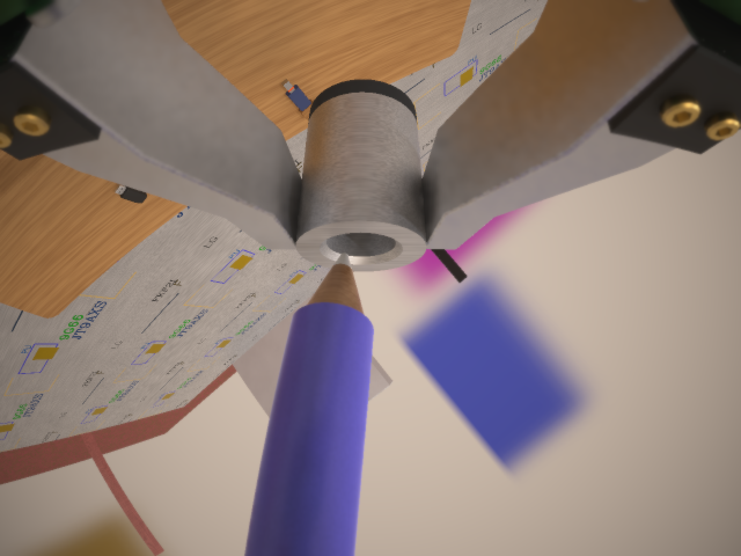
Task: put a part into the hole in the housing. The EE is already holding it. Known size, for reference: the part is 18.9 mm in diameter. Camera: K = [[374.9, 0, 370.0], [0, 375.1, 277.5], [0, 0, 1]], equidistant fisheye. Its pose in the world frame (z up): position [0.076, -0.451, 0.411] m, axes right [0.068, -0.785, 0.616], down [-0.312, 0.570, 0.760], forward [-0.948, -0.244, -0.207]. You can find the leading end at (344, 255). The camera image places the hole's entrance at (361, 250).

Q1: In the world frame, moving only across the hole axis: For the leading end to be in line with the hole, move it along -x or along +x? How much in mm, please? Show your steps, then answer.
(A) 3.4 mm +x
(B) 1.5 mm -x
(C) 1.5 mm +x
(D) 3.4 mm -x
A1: Move right ≈ 4.5 mm, along [0.02, -0.79, 0.62]
Move to the far side ≈ 3.5 mm, along [-1.00, -0.01, 0.01]
x: 4.5 × 0.02 + 3.5 × -1.0 = -3.4 mm
Answer: D

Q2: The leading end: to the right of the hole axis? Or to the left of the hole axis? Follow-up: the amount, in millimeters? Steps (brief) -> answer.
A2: Leading end at (344, 255), hole at (361, 250)
Gap along the axis ≈ 3.0 mm
Pushed straight in, it lands at (344, 245)
Its miss has a component of 16.4 px left
Scale that way ≈ 3.64 px/mm
Offset = 16.4 / 3.64 = 4.5 mm
Answer: 4.5 mm left

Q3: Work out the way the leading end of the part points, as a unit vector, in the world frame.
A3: [-0.39, -0.64, -0.66]

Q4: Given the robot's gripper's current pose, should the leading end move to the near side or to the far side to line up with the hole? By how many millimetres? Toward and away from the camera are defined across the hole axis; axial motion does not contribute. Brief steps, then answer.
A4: Leading end at (344, 255), hole at (361, 250)
Gap along the axis ≈ 3.0 mm
Pushed straight in, it lands at (344, 245)
Its miss has a component of 4.9 px to the near side
Scale that way ≈ 1.41 px/mm
Offset = 4.9 / 1.41 = 3.5 mm
Answer: 3.5 mm to the far side

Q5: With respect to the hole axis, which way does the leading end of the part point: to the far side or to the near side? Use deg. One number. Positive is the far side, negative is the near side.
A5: 23

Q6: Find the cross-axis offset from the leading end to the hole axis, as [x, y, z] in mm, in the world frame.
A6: [-3.4, -3.6, 2.8]

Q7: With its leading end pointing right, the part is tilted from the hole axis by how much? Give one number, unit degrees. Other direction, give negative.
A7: 5

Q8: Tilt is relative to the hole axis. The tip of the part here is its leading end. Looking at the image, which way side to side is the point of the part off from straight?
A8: Right

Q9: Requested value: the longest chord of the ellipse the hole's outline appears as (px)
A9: 70

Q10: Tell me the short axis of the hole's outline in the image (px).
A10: 27

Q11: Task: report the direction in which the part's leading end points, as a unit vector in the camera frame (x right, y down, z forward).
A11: [0.07, -0.74, 0.66]

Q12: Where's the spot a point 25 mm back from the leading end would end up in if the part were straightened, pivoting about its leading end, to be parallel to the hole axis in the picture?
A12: (342, 348)
